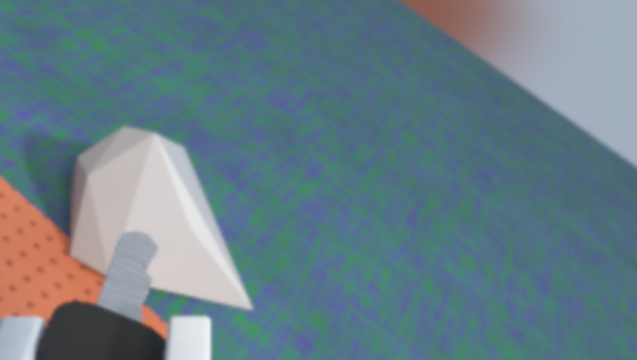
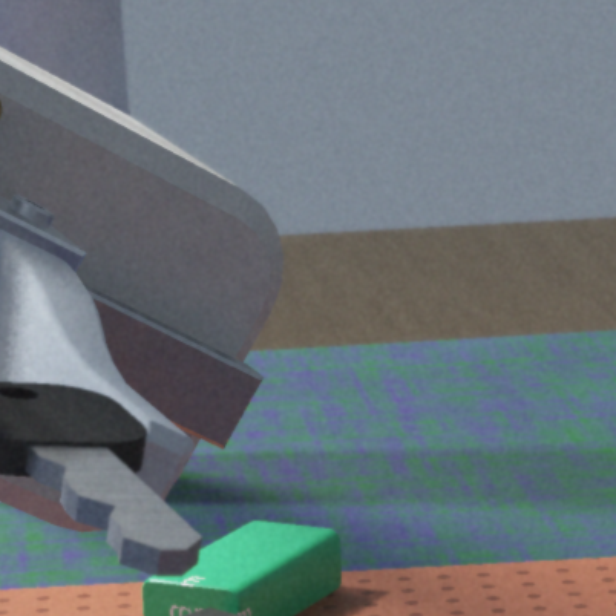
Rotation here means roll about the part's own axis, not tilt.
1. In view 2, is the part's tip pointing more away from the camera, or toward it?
toward
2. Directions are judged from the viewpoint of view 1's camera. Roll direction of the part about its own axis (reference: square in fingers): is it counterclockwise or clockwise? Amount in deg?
clockwise, 23°
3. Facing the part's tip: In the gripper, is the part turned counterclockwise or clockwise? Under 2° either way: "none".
counterclockwise
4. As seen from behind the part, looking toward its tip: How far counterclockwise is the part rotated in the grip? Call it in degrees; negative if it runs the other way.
-23
